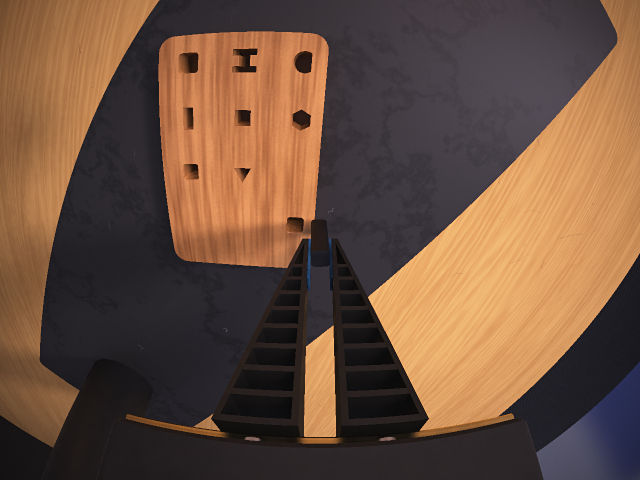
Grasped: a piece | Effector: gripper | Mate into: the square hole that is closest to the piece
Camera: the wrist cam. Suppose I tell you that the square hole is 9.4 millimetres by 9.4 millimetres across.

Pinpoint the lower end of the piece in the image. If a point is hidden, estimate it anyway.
(318,226)

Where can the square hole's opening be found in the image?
(294,225)

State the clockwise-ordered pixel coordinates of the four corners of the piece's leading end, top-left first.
(311,219), (326,219), (326,233), (311,233)

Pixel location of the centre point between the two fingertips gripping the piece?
(320,244)

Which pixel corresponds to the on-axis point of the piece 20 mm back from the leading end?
(319,244)

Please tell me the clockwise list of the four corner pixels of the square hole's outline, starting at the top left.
(286,217), (303,218), (302,233), (286,232)

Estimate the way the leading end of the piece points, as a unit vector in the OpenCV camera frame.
[-0.02, -0.49, 0.87]

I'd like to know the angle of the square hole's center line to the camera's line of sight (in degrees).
27.1

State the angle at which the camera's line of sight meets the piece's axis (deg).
27.2

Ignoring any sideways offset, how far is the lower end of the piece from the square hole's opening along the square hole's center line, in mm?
0.2 mm

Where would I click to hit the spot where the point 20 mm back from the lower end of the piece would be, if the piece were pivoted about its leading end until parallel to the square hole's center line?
(319,244)

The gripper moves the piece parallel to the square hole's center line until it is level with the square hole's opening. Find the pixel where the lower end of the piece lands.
(318,226)

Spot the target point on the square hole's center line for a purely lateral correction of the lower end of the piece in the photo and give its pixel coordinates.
(294,225)

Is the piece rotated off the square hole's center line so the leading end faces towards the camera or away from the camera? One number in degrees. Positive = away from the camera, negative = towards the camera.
0.0

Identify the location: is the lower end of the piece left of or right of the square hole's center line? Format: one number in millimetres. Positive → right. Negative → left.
13.6

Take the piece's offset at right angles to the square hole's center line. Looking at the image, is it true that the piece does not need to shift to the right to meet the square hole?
Yes

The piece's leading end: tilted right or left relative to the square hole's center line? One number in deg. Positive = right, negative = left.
0.0

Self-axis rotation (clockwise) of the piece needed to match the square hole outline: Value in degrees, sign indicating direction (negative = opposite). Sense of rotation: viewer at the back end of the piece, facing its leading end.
4.5

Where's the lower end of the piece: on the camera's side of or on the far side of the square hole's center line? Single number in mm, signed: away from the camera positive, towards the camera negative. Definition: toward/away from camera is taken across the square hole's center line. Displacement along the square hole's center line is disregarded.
0.2

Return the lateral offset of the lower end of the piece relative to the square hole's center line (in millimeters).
13.6
